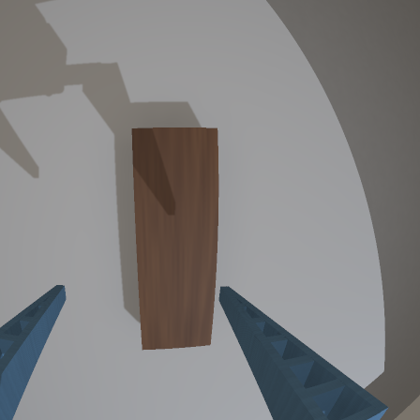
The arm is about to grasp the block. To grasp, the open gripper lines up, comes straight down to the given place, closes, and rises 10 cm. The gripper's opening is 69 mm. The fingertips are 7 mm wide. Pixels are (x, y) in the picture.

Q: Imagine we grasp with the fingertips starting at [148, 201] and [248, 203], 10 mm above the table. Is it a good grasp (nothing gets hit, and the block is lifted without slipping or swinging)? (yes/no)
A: no
